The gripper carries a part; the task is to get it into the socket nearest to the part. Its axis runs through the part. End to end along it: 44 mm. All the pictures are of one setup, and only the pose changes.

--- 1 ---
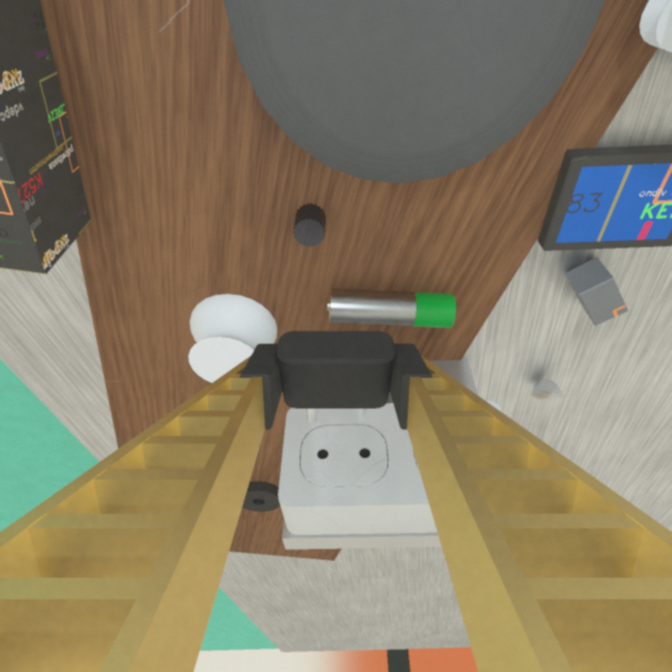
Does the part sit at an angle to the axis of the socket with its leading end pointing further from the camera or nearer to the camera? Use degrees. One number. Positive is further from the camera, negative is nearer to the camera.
2.4
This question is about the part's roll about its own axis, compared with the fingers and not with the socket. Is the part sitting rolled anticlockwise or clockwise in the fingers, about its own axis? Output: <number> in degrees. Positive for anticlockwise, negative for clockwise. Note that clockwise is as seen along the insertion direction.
0.0
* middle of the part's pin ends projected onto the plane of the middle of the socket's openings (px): (338, 455)

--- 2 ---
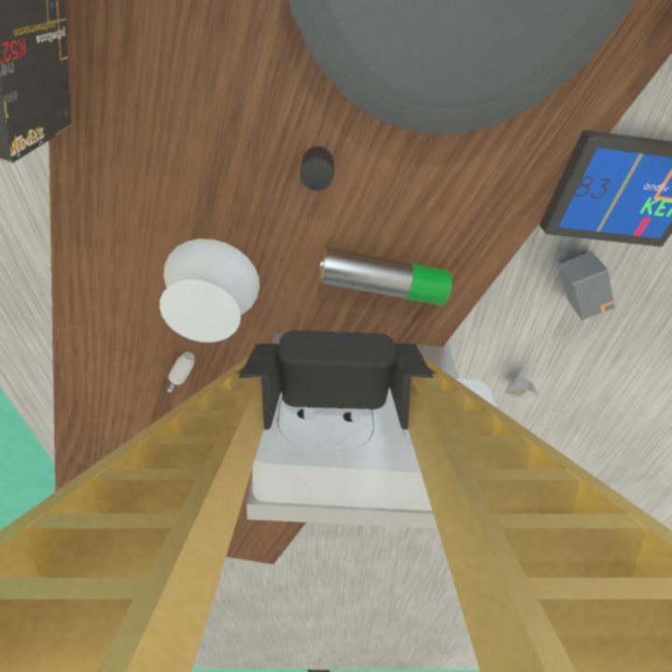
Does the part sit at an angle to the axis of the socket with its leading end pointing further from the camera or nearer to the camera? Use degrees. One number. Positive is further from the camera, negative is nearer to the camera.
7.1
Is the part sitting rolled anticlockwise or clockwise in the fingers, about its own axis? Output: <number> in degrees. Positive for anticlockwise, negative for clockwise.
-0.3
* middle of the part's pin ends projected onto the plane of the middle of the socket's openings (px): (331, 420)

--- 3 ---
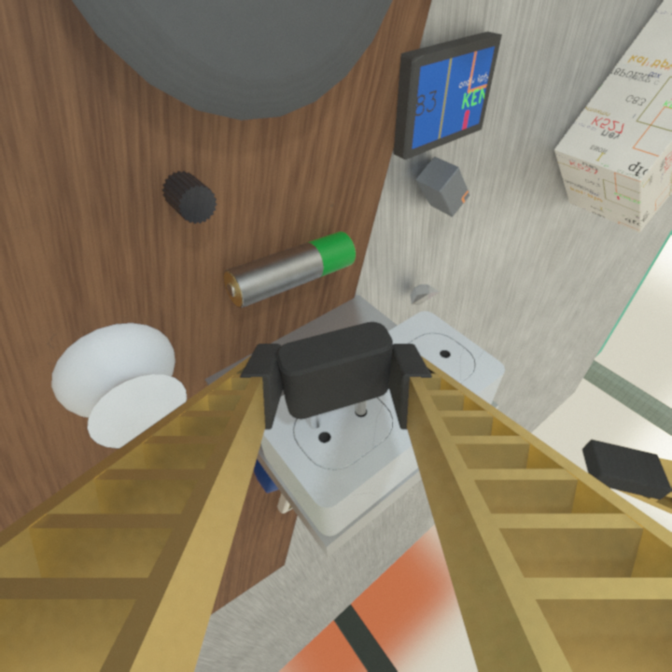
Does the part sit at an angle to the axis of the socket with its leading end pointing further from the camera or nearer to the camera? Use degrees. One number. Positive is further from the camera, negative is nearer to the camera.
0.5
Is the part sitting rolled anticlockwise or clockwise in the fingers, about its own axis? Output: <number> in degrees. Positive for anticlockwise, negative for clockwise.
18.1
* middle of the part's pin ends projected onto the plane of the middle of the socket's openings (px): (338, 420)
